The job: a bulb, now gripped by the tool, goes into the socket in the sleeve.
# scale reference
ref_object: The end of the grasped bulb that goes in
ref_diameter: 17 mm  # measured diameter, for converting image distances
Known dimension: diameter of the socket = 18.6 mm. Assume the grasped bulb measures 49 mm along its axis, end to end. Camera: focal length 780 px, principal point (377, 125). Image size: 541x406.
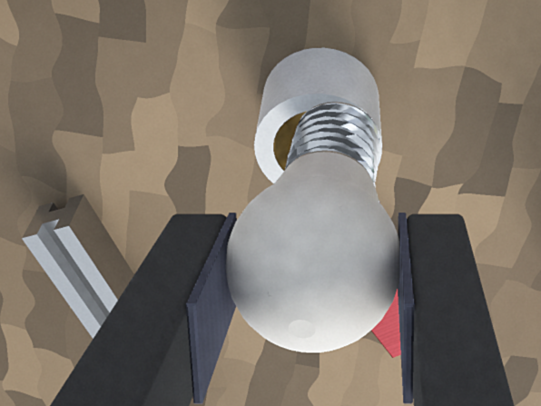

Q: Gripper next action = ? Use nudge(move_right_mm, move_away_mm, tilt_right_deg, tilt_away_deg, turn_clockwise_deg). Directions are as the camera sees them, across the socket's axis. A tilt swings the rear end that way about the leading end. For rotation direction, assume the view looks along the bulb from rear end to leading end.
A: nudge(-3.8, 6.0, 5, -3, 0)
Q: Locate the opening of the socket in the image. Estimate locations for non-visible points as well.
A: (318, 148)
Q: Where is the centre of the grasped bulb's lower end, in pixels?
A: (337, 135)
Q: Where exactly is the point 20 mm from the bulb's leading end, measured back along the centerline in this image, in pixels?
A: (325, 200)
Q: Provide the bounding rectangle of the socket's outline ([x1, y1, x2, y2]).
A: [273, 110, 363, 185]
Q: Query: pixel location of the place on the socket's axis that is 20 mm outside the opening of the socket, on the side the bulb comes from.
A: (315, 209)
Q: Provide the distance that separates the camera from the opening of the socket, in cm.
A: 16.1 cm
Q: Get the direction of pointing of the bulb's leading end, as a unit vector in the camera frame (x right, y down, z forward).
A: [0.07, -0.57, 0.82]
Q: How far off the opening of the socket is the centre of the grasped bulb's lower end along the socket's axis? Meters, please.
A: 0.0039 m
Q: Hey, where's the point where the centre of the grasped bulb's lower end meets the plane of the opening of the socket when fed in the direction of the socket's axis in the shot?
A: (338, 124)
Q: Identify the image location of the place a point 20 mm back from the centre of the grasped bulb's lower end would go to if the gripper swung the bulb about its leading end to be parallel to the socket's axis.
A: (336, 197)
